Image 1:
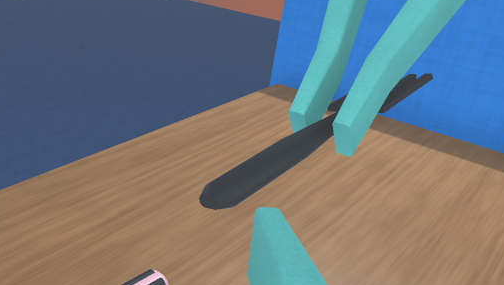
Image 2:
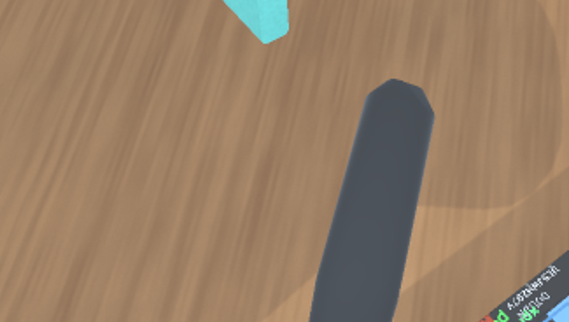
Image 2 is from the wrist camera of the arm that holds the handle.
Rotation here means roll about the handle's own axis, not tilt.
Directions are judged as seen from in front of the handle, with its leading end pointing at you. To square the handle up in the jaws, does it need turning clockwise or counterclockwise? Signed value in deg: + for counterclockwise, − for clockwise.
-16
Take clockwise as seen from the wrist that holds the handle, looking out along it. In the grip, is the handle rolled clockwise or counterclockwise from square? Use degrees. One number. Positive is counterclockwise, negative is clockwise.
-16
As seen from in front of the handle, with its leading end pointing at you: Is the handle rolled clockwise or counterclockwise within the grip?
counterclockwise
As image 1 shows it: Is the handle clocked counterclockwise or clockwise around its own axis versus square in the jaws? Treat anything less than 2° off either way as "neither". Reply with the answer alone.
counterclockwise
